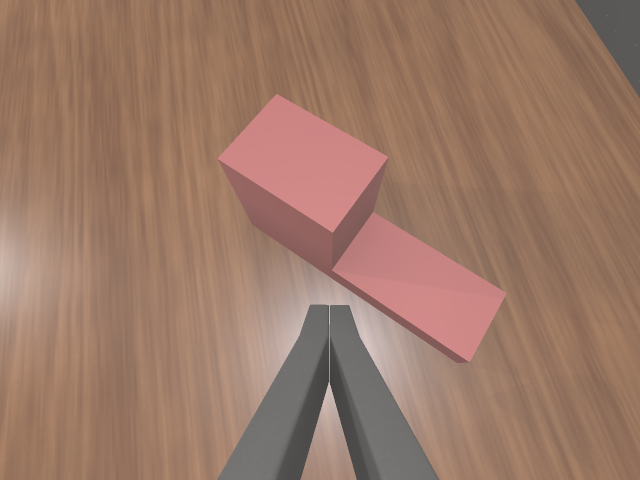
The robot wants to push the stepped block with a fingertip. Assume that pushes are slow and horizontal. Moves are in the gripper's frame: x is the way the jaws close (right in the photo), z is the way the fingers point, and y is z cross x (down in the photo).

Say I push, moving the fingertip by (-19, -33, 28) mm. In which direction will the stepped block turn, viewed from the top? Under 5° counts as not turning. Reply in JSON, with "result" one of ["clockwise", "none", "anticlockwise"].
{"result": "clockwise"}

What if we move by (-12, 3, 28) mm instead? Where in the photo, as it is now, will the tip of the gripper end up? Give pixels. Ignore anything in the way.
(301, 293)

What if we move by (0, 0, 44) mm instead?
(329, 270)
